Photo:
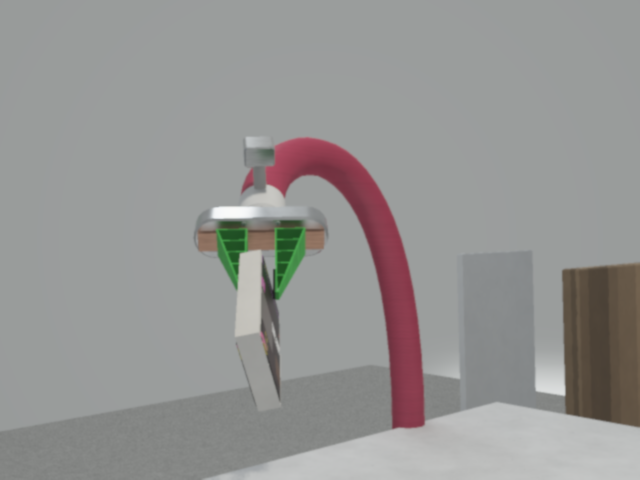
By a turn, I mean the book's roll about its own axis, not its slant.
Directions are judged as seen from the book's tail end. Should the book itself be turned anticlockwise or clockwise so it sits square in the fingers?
anticlockwise
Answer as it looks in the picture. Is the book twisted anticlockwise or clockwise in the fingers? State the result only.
anticlockwise
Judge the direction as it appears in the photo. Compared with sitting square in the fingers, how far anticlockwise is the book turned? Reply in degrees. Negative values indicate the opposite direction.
12
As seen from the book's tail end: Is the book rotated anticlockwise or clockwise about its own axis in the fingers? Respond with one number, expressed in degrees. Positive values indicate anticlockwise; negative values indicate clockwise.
-12
